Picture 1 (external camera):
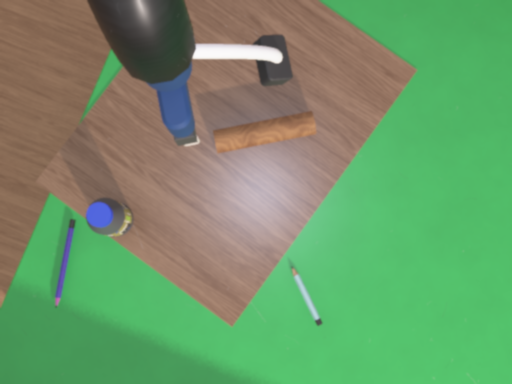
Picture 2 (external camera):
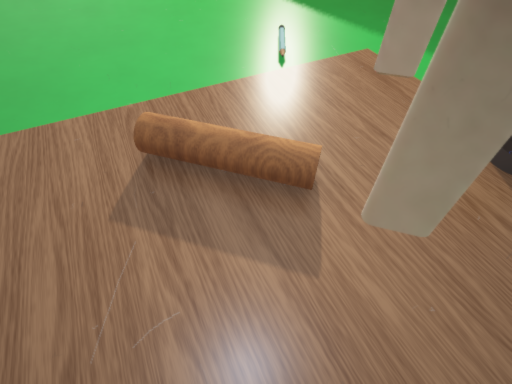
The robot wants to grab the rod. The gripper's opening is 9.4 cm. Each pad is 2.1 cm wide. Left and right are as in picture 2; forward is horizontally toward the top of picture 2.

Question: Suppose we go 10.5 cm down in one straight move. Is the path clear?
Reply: No.
